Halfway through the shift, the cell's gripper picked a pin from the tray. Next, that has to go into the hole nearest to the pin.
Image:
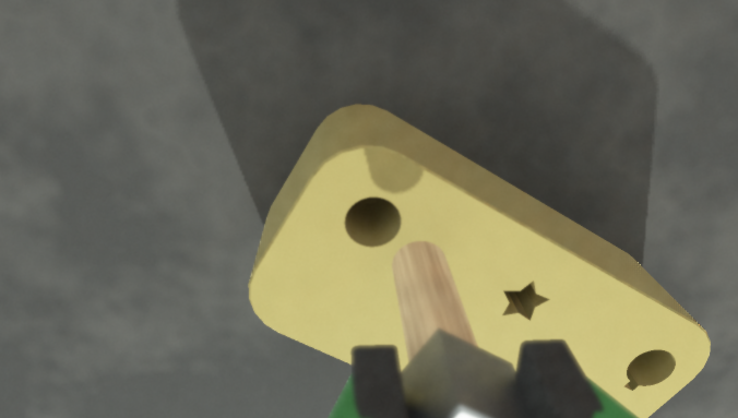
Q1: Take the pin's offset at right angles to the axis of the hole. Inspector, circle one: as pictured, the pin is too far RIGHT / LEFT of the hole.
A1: Right
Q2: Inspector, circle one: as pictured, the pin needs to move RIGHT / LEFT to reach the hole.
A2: Left
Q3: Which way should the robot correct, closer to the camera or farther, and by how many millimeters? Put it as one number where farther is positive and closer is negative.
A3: -6.0 mm
